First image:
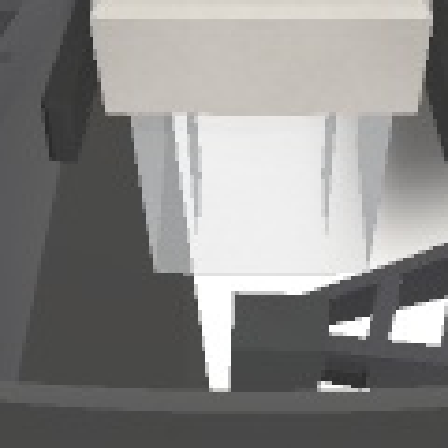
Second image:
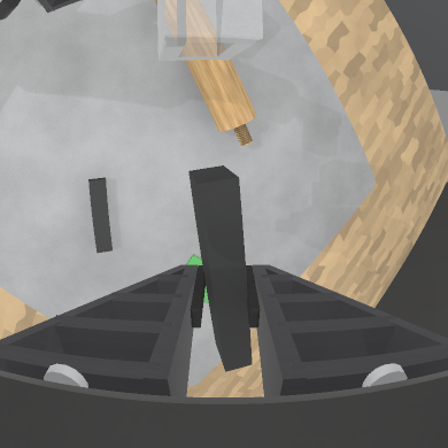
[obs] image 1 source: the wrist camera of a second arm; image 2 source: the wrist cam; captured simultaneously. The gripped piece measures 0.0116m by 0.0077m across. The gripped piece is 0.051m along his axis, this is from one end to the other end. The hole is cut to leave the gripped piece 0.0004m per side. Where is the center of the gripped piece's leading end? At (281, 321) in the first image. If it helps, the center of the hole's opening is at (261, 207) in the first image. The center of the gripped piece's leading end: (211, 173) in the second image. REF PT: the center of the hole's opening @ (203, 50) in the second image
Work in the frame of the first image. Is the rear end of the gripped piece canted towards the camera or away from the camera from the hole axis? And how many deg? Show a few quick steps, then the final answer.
Tip at (281, 321)
20 mm back along its center line: (272, 377)
If it were straight, that would be at (278, 387)
The difference has a component of 9.6 px away from the camera
At about 6.35 px/mm, that's 9.6 / 6.35 = 1.5 mm
Its rear end leans asin(1.5 / 20) = 4° that way, so its tip points towards the camera
=> away, 4°
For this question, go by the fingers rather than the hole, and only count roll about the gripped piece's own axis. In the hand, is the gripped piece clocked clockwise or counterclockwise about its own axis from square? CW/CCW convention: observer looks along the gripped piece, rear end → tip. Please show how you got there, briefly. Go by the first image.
Across its tip, its midline runs from (232, 319) to (328, 322)
Square in the fingers, that would run from (234, 309) to (327, 333)
So it's rolled about 15° clockwise
=> clockwise
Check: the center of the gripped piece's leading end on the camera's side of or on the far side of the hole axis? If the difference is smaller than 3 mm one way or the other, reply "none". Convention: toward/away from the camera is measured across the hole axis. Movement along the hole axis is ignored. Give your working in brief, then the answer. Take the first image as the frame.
The first image: tip at (281, 321), hole at (261, 207)
The second image: tip at (211, 173), hole at (203, 50)
Let g be the gap along the axis, d the offset away from the first image's camera, and s the offset to the right in the first image
s ≈ 2.4 mm
In the first image it looks 14.2 mm out along the axis: 0.57 g - 0.82 d + 0.02 s = 14.2
In the second image it looks 23.9 mm out along the axis: 0.97 g + 0.04 d - 0.23 s = 23.9
Solving: g = 25.2 mm, d = 0.3 mm
=> none
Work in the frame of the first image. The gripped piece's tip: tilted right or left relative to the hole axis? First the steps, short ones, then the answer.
Tip at (281, 321)
20 mm back along its center line: (272, 377)
If it were straight, that would be at (278, 387)
The difference has a component of 6.6 px left
At about 7.24 px/mm, that's 6.6 / 7.24 = 0.9 mm
Its rear end leans asin(0.9 / 20) = 3° that way, so its tip points right
=> right
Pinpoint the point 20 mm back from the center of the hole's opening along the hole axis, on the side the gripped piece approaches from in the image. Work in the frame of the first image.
(261, 302)
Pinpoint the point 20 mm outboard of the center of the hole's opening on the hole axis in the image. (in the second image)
(207, 147)
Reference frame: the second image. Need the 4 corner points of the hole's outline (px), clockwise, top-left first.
(186, 42), (234, 43), (217, 56), (178, 57)
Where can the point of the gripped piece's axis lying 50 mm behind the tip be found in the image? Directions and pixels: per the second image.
(232, 350)
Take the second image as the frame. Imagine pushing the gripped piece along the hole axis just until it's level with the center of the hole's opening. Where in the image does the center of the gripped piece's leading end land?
(207, 47)
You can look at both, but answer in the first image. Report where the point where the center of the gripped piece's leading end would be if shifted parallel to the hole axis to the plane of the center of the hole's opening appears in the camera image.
(285, 206)
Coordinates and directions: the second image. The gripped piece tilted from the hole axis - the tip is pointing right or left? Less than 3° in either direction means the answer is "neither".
left
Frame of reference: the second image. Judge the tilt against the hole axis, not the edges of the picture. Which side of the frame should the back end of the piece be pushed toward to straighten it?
Left
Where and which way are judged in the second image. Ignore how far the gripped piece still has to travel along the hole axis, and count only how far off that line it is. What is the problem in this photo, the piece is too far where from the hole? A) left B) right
B
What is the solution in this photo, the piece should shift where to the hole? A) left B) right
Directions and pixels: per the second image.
A
